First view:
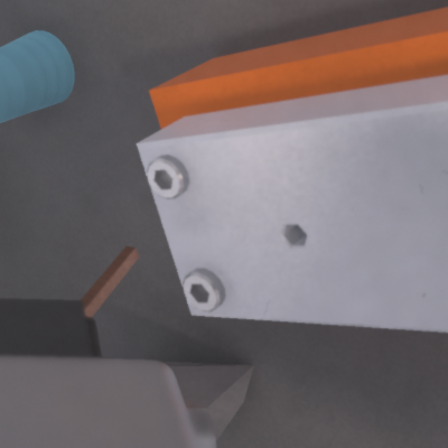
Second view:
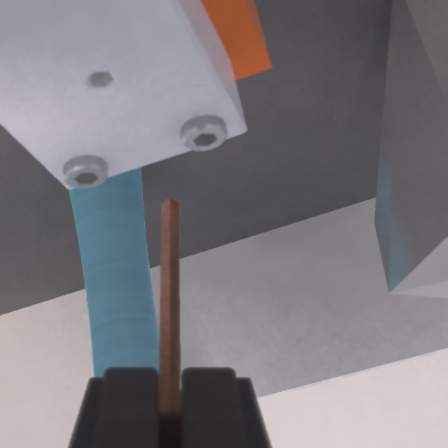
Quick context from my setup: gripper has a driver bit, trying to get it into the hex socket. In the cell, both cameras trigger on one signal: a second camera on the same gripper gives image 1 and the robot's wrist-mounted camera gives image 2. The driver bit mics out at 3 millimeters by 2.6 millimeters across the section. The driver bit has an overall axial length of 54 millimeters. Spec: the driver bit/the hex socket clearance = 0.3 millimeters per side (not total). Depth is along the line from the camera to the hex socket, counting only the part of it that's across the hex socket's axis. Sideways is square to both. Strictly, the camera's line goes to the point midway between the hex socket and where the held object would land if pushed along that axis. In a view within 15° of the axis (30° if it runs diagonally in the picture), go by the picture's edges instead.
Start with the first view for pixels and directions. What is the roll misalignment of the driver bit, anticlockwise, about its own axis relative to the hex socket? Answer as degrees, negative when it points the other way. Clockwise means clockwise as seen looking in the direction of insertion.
-21
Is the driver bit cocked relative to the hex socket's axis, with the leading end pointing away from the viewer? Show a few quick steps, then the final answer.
If it were straight, the driver bit would be seen about 47° from end-on
It's seen about 29° from end-on
Its back end leans 47 - 29 = 18° toward the viewer, so its leading end points away from the viewer
Answer: Yes
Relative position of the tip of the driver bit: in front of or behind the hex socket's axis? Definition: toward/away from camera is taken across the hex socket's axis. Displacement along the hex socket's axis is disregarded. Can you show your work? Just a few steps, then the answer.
The first view: leading end at [130, 254], hex socket at [294, 236]
The second view: leading end at [169, 205], hex socket at [100, 81]
Let g be the gap along the axis, d the offset away from the first view's camera, and s the offset downward in the first view
s ≈ -12.2 mm
In the first view it looks 20.3 mm out along the axis: 0.62 g + 0.78 d + 0.06 s = 20.3
In the second view it looks 7.8 mm across the axis (right is positive): 0.74 d + 0.67 s = 7.8
Solving: g = 6.8 mm, d = 21.6 mm
Answer: Behind
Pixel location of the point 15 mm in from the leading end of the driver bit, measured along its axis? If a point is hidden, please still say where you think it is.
[98, 293]
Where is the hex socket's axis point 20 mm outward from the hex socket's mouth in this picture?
[217, 302]
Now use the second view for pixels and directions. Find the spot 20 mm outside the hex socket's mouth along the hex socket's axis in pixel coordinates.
[119, 215]
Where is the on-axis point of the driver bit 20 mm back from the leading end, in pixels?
[169, 306]
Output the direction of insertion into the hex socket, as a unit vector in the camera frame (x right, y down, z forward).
[-0.15, -0.84, 0.51]
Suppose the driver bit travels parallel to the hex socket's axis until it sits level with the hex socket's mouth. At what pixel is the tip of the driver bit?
[163, 167]
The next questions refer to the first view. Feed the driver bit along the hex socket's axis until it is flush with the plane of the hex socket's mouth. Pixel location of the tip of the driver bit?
[155, 236]
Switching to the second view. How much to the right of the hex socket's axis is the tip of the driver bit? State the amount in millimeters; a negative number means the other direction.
6.8
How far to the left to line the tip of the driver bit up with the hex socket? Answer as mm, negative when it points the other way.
6.8
